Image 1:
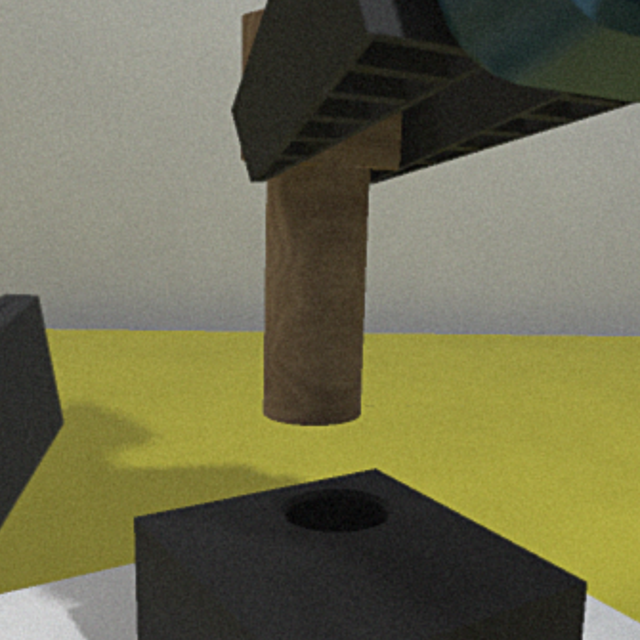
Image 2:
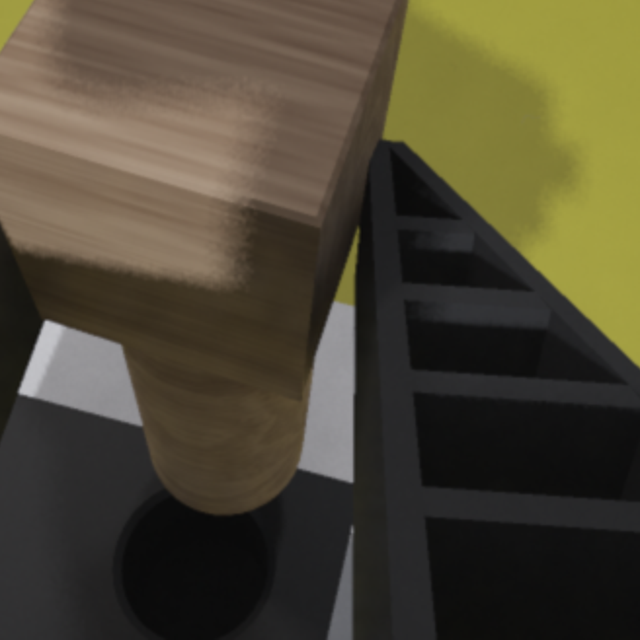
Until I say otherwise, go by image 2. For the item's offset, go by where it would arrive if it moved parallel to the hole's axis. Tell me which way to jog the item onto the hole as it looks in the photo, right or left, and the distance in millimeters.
Left, 5.7 millimeters
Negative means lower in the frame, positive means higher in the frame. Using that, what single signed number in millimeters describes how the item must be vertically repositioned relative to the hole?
-15.3 mm
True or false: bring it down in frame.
True
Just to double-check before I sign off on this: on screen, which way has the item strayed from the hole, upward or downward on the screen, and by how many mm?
Upward, 15.3 mm
